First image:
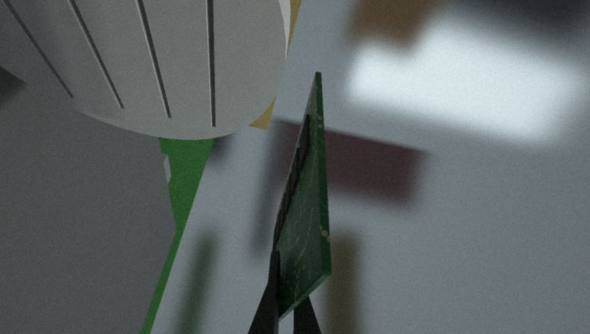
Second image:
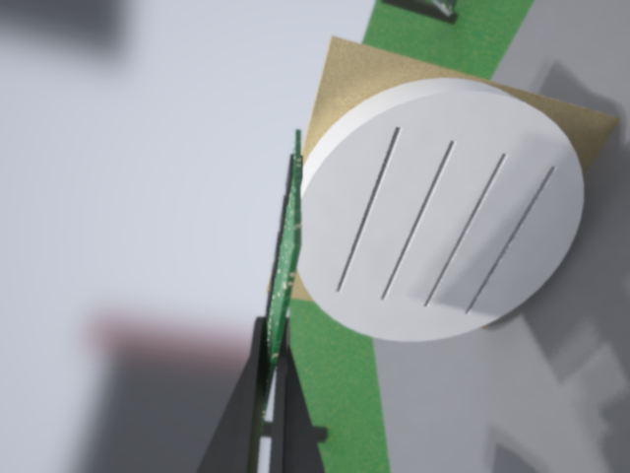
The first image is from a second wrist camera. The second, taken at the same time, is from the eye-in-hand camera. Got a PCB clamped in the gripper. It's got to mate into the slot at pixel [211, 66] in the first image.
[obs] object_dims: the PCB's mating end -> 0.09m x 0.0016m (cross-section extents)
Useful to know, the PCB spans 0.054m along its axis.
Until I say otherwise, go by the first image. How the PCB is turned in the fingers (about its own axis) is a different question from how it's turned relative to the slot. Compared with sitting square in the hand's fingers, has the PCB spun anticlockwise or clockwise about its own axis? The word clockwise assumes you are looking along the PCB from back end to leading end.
clockwise

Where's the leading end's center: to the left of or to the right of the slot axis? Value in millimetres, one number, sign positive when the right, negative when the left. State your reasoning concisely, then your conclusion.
Leading end at [291, 167], slot at [211, 66]
Gap along the axis ≈ 42.2 mm
Pushed straight in, it lands at [297, 95]
Its miss has a component of 90.1 px to the right
Scale that way ≈ 2.15 px/mm
Offset = 90.1 / 2.15 = 41.9 mm
Answer: 41.9

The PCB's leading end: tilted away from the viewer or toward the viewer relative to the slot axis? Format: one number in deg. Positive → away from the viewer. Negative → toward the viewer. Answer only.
7

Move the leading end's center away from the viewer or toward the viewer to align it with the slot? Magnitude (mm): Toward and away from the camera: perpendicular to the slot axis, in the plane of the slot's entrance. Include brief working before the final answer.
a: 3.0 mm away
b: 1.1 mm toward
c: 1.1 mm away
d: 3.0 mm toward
The first image: leading end at [291, 167], slot at [211, 66]
The second image: leading end at [279, 244], slot at [364, 219]
Let g be the gap along the axis, d the offset away from the first image's camera, and s the offset to the right in the first image
s ≈ 41.9 mm
In the first image it looks 23.7 mm out along the axis: 0.68 g + 0.71 d - 0.17 s = 23.7
In the second image it looks -1.1 mm out along the axis: 0.52 g - 0.69 d - 0.5 s = -1.1
Solving: g = 42.2 mm, d = 3.0 mm
Answer: d

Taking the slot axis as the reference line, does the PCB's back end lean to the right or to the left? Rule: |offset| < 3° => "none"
none

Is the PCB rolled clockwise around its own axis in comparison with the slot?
no

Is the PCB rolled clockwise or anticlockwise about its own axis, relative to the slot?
anticlockwise
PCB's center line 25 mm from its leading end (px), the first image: [288, 223]
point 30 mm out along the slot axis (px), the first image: [194, 116]
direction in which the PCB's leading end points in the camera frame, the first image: [0.03, -0.79, 0.61]
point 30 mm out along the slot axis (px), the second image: [376, 255]
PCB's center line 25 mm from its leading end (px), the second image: [276, 295]
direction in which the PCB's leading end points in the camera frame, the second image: [-0.03, -0.63, 0.78]
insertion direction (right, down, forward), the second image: [-0.06, -0.53, 0.85]
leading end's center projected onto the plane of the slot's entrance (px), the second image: [280, 192]

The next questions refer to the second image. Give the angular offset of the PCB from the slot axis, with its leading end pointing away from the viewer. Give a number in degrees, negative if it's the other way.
-6

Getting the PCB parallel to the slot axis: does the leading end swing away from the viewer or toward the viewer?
away
